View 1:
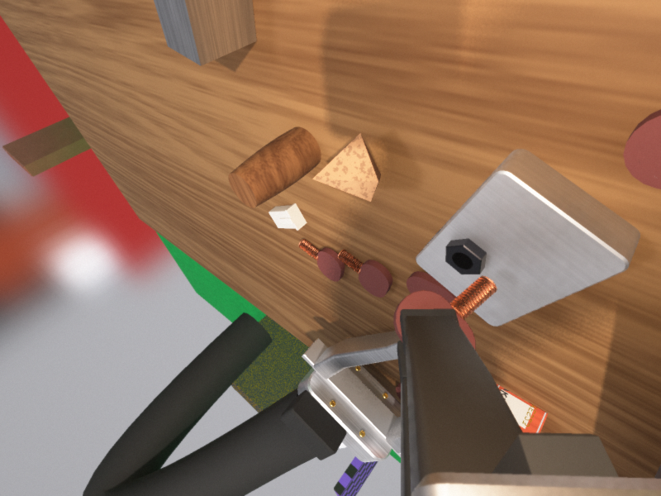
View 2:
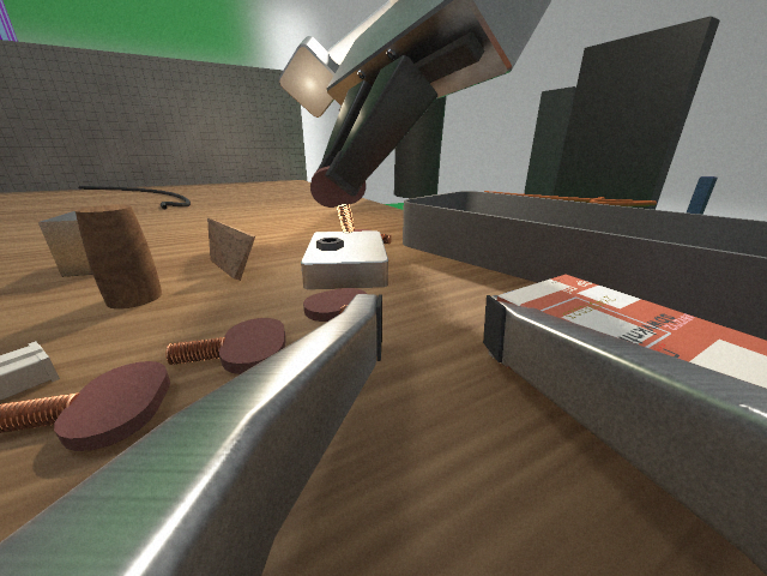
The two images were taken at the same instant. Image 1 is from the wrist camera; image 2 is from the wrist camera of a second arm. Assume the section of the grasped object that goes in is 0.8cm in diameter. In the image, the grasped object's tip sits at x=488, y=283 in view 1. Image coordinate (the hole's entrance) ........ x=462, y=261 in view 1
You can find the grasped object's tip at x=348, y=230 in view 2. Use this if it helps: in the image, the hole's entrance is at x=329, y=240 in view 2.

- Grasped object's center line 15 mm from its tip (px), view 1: x=460, y=308
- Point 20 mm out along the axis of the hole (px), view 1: x=437, y=294
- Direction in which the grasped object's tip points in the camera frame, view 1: [0.78, -0.58, 0.21]
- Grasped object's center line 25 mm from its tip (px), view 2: x=339, y=192
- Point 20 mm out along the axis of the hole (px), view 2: x=327, y=207
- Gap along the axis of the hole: 5 mm
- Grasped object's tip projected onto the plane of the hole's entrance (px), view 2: x=349, y=237
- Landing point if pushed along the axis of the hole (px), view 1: x=493, y=275

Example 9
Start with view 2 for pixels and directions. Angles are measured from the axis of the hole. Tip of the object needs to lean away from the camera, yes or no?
No

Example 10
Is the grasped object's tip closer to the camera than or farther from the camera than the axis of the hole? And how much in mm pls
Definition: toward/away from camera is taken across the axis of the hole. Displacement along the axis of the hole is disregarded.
Farther, 4 mm

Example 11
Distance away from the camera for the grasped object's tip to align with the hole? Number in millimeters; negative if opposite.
-4

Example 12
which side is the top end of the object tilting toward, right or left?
left

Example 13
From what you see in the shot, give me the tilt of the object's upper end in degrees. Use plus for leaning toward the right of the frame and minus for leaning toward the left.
-10°

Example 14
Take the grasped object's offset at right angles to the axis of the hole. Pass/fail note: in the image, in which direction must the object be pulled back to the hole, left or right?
Left

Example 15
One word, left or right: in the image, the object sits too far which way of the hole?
right

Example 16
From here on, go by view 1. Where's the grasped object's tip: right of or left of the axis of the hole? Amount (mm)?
Right, 13 mm

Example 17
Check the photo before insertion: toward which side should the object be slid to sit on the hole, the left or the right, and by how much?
The left, 13 mm
